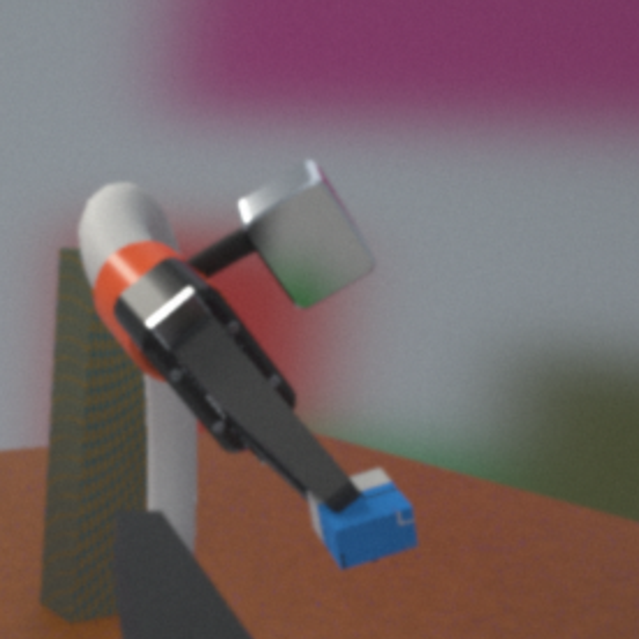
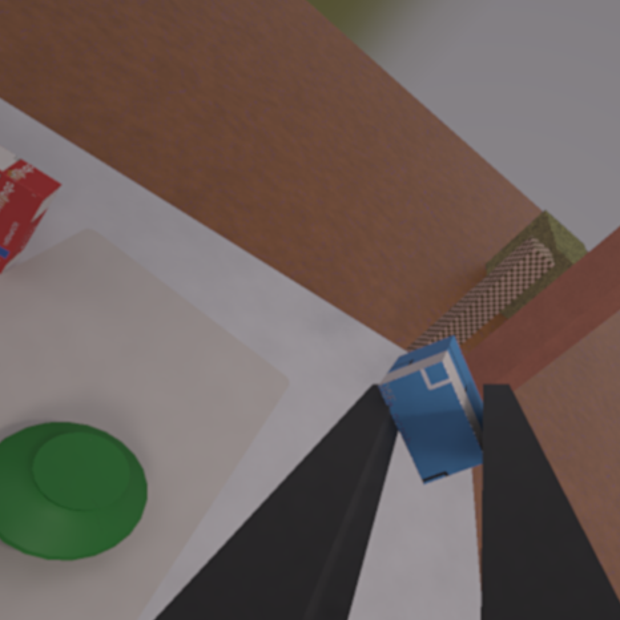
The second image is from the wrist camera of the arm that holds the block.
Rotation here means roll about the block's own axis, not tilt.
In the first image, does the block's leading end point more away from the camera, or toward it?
Toward
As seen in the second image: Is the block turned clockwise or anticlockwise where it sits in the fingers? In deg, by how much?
Anticlockwise, 22°
